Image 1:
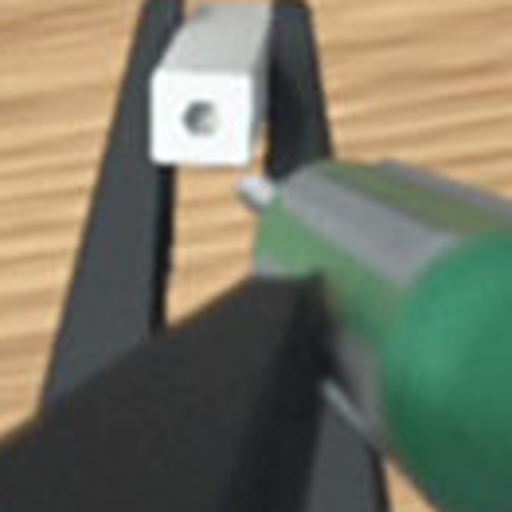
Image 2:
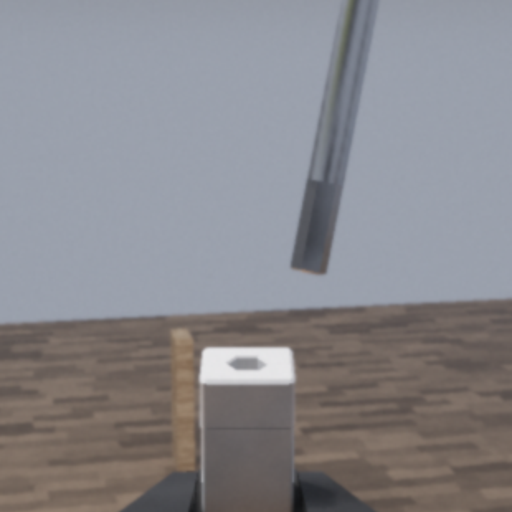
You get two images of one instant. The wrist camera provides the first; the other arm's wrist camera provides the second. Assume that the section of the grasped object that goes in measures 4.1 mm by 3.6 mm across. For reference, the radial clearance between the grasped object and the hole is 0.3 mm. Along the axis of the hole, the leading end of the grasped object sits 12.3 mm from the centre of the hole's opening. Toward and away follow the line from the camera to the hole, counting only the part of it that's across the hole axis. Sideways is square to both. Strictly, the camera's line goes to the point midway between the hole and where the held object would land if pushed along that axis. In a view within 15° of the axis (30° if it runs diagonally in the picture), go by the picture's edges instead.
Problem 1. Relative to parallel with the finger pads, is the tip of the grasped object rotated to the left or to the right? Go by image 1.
left
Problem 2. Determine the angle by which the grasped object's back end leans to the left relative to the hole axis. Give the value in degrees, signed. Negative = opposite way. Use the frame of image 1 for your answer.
-6
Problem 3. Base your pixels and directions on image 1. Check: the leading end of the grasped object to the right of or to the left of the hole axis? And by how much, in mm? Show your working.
Tip at (249, 190), hole at (202, 119)
Gap along the axis ≈ 12.3 mm
Pushed straight in, it lands at (261, 155)
Its miss has a component of 67.9 px to the right
Scale that way ≈ 9.09 px/mm
Offset = 67.9 / 9.09 = 7.5 mm
So: right, 7.5 mm
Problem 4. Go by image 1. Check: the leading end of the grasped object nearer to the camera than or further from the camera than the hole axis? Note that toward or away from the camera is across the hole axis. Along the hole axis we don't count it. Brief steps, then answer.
Image 1: tip at (249, 190), hole at (202, 119)
Image 2: tip at (307, 272), hole at (247, 362)
Let g be the gap along the axis, d the offset away from image 1's camera, and s the offset to the right in image 1
s ≈ 7.5 mm
In image 1 it looks 4.7 mm out along the axis: 0.3 g + 0.95 d - 0.04 s = 4.7
In image 2 it looks 9.9 mm out along the axis: 0.92 g - 0.37 d - 0.13 s = 9.9
Solving: g = 12.4 mm, d = 1.4 mm
So: further
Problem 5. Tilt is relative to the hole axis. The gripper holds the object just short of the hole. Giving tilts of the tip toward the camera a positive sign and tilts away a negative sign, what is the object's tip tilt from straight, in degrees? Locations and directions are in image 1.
-17°
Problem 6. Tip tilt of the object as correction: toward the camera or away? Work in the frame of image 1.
As correction, the tip should be tilted 17° toward the camera.
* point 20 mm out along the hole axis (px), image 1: (178, 174)
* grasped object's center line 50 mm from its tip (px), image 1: (305, 228)
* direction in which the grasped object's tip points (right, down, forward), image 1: [-0.18, 0.08, 0.98]
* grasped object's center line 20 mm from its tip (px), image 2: (342, 92)
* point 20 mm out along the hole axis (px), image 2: (247, 196)
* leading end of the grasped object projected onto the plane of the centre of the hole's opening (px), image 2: (306, 375)
